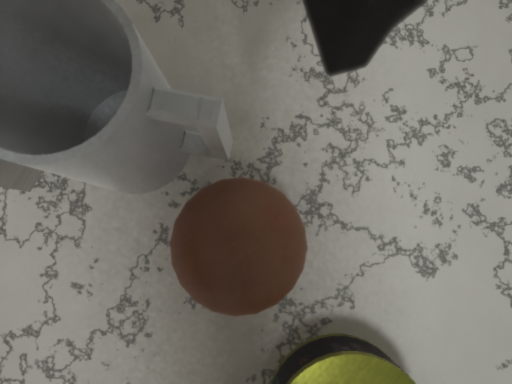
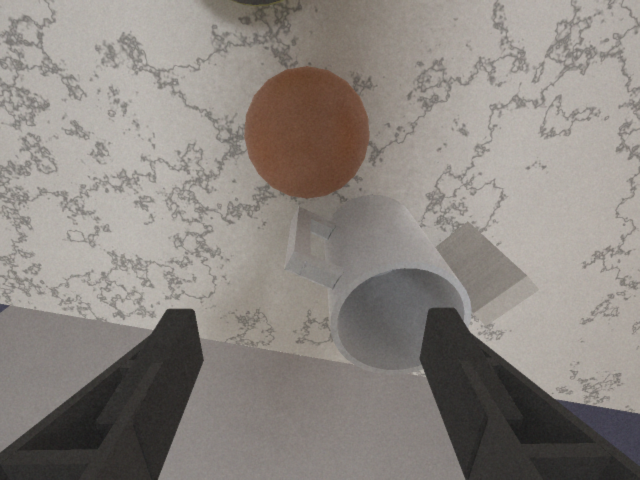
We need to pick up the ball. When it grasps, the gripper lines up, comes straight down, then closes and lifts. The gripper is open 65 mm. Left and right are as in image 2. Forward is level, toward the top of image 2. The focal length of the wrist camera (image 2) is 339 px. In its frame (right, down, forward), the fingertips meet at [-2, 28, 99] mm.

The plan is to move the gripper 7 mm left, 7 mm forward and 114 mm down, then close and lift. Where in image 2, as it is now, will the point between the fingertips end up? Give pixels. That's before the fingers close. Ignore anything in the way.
[300, 192]

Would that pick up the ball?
No.

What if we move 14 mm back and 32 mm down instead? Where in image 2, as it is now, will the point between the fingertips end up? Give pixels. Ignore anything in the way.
[312, 308]

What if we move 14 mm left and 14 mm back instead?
[267, 372]

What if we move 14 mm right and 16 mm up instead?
[367, 378]

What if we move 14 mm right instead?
[360, 334]

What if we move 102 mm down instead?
[312, 211]

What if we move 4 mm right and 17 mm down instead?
[325, 300]

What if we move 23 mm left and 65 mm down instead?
[262, 240]

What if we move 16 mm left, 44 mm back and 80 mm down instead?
[283, 300]
